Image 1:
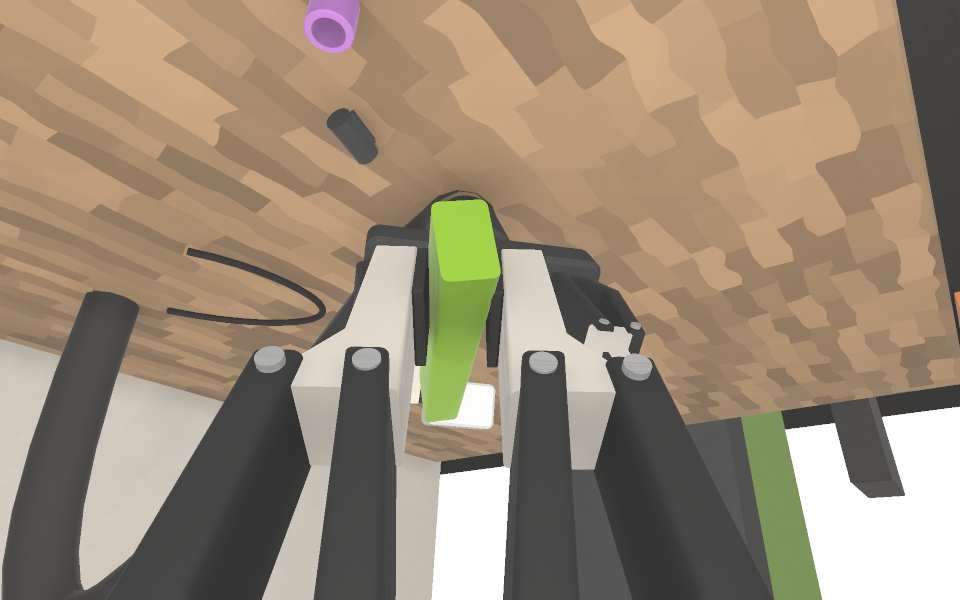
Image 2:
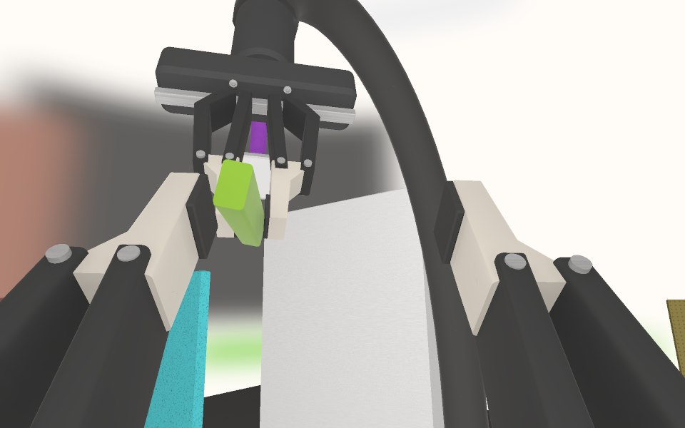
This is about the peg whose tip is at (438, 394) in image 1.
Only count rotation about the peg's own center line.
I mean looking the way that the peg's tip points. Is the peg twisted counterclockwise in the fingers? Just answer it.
Yes
